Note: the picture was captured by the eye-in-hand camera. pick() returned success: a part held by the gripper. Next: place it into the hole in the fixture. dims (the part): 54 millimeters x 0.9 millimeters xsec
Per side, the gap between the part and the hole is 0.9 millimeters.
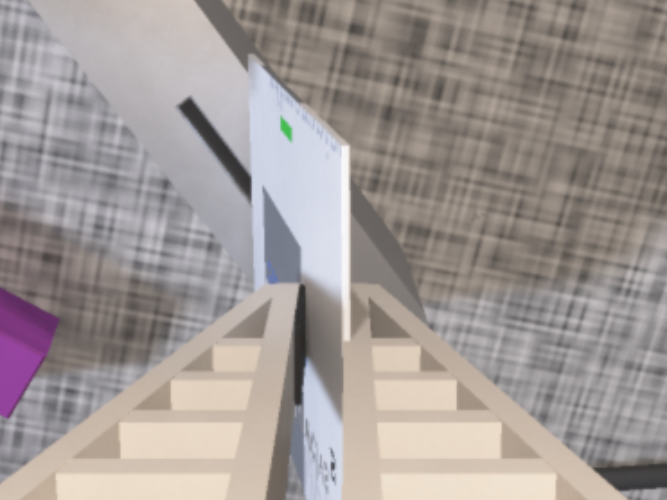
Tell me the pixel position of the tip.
[254, 212]

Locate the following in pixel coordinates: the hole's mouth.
[281, 230]

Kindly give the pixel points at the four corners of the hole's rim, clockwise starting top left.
[177, 107], [190, 98], [377, 342], [365, 350]

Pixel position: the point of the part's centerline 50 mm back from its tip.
[298, 295]

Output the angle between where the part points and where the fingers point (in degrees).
10.8°

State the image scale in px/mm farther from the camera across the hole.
5.4

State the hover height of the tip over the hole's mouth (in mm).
2.2 mm

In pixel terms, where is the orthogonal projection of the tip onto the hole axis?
[281, 234]

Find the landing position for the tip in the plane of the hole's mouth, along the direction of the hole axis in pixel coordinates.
[254, 208]

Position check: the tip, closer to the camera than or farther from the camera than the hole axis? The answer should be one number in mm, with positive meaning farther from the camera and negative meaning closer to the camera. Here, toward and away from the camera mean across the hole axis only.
-4.2

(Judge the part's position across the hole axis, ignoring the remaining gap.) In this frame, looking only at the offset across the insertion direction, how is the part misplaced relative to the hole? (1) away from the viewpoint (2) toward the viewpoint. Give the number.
2

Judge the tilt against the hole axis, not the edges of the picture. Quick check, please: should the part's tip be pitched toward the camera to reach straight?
Yes

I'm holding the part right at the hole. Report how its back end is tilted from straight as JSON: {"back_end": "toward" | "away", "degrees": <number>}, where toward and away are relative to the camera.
{"back_end": "toward", "degrees": 4.1}

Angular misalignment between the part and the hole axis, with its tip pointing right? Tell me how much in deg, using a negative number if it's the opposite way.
-6.6

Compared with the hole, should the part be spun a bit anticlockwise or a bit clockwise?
anticlockwise

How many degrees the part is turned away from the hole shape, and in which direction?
35.1° clockwise

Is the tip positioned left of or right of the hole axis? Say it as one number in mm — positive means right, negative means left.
-4.5

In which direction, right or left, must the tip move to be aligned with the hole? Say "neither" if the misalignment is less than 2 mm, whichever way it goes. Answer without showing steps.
right

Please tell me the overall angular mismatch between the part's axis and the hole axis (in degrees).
7.8°

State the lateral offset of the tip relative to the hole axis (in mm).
6.1 mm
